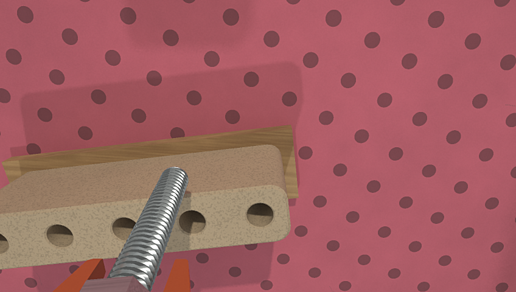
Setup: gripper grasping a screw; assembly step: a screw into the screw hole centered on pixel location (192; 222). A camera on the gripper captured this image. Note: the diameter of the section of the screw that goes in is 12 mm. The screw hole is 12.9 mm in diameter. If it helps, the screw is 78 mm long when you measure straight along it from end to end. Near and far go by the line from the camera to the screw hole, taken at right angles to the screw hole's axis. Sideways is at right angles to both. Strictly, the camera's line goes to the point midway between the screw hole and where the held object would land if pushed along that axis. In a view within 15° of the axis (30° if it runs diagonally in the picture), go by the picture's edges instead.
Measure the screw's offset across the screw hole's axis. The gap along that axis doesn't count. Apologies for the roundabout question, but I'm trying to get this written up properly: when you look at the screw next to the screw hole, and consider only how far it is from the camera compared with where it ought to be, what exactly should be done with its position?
Move it farther from the camera

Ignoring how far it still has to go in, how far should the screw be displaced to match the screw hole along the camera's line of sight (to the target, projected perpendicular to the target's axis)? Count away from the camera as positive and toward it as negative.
+23.3 mm

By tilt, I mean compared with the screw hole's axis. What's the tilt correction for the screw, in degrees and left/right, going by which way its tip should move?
2.9° right

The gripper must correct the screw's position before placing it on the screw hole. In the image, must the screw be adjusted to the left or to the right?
To the right

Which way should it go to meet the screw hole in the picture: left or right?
Right
